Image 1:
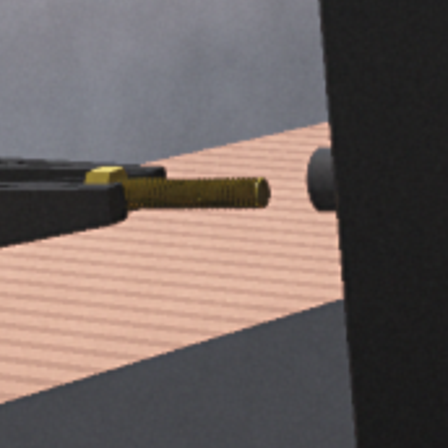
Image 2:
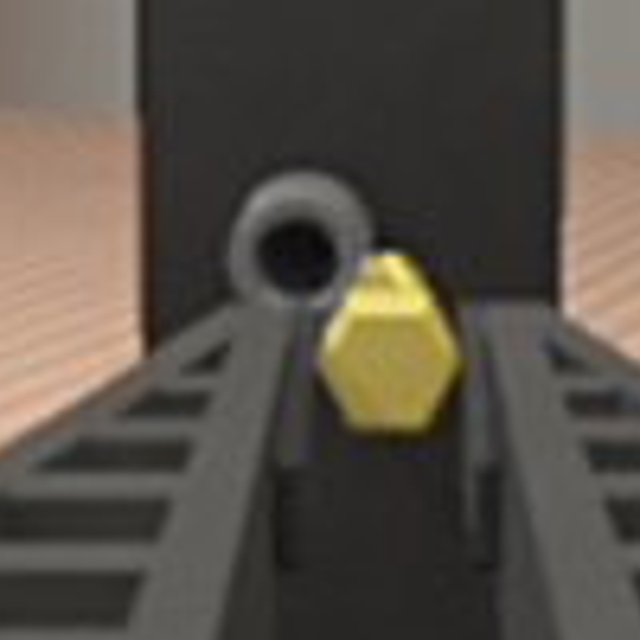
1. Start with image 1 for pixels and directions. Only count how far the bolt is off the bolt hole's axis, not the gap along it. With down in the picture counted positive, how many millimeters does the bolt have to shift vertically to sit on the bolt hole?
-2.0 mm
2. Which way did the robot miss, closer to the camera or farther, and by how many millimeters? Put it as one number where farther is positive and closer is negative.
-6.1 mm
